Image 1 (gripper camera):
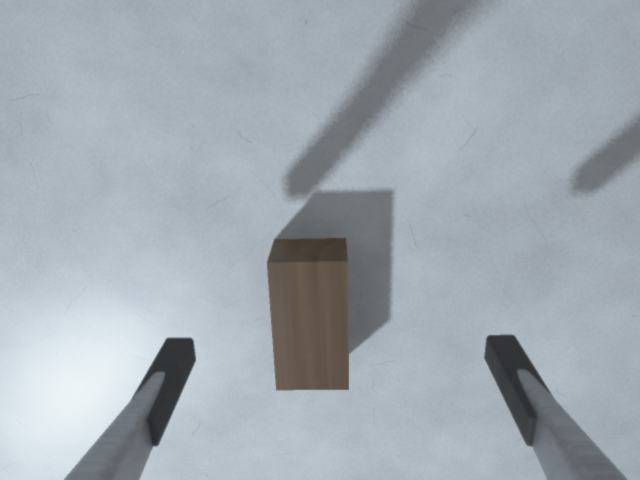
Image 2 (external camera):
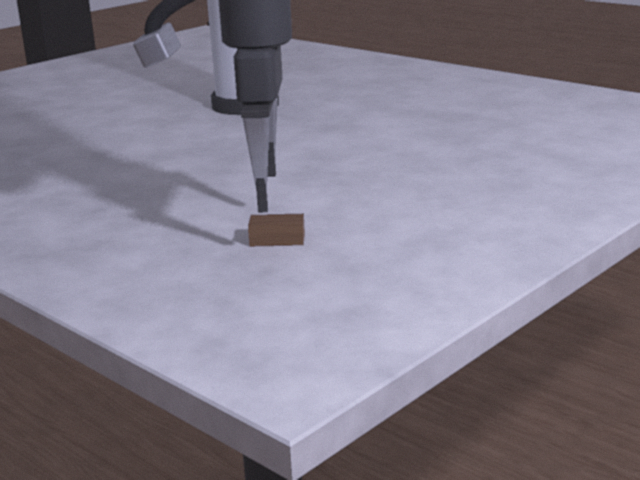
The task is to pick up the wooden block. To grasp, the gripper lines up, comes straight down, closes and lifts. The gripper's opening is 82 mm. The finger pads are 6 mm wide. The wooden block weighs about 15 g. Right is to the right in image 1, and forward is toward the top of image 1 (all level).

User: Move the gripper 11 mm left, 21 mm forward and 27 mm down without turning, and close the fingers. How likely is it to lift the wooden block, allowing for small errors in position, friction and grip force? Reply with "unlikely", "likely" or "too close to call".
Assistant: unlikely
